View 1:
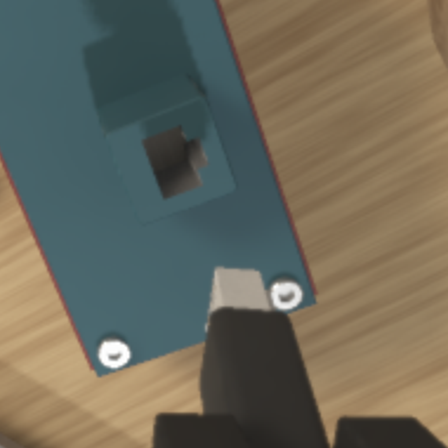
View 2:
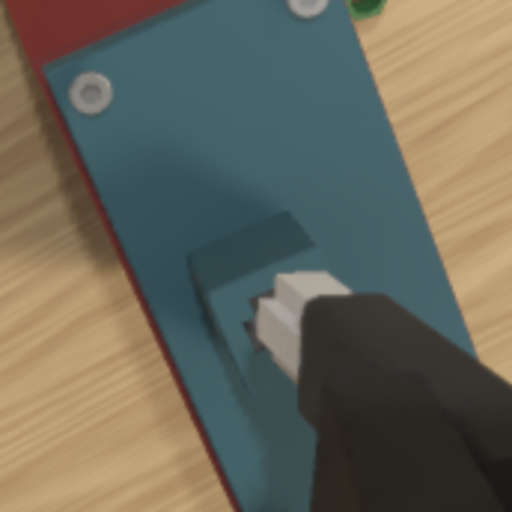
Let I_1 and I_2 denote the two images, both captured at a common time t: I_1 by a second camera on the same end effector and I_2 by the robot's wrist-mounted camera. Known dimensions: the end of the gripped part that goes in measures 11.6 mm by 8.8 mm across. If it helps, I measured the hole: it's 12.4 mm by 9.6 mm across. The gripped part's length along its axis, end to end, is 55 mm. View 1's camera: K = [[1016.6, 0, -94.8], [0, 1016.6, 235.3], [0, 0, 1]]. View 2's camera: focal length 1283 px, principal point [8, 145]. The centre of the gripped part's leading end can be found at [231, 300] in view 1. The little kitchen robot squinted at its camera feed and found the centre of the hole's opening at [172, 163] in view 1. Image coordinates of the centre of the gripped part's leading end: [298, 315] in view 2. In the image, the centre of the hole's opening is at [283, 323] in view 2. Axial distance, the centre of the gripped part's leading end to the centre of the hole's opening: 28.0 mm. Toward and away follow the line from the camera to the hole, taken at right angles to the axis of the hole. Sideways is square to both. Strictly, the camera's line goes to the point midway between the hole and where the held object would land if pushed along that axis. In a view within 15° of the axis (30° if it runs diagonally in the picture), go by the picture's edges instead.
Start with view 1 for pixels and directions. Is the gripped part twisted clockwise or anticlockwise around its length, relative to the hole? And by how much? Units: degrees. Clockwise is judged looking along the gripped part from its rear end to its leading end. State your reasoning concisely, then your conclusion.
Across its leading end, its midline runs from [203, 297] to [260, 302]
Matched to the hole, that would run from [204, 307] to [259, 292]
So it's rolled about 25° clockwise
So: 25° clockwise
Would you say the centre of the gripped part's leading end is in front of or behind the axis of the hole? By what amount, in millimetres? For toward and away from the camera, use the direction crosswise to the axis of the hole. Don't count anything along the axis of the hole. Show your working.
View 1: leading end at [231, 300], hole at [172, 163]
View 2: leading end at [298, 315], hole at [283, 323]
Let g be the gap along the axis, d the offset away from view 1's camera, and s the offset to the right in view 1
s ≈ -1.3 mm
In view 1 it looks 23.8 mm out along the axis: 0.36 g + 0.93 d + 0.01 s = 23.8
In view 2 it looks 0.0 mm out along the axis: 0.47 g - 0.88 d - 0.05 s = 0.0
Solving: g = 27.7 mm, d = 14.9 mm
So: 14.9 mm behind
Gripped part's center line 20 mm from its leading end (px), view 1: [247, 371]
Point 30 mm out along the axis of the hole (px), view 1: [203, 225]
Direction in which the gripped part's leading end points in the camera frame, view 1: [0.17, -0.45, 0.88]
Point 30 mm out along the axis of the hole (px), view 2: [342, 415]
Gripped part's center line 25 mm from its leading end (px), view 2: [379, 387]
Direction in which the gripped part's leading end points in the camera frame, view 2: [-0.14, -0.19, 0.97]
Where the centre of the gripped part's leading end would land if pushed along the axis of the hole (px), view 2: [248, 241]
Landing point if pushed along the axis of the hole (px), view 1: [199, 233]
